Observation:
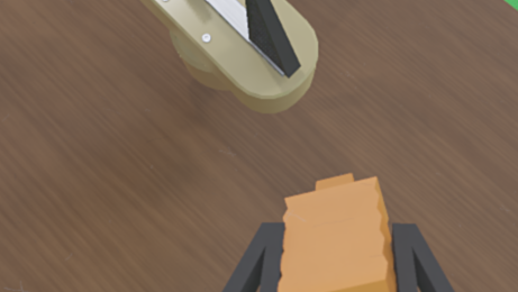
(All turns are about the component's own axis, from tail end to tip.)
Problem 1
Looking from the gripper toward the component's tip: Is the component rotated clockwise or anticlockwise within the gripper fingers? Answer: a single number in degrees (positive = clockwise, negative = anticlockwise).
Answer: -15

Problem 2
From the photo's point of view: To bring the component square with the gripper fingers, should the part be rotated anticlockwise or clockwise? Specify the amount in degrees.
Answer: 15 degrees clockwise

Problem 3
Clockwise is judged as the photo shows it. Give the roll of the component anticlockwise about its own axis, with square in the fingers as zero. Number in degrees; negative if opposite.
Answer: 15

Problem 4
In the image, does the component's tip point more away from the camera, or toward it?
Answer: away
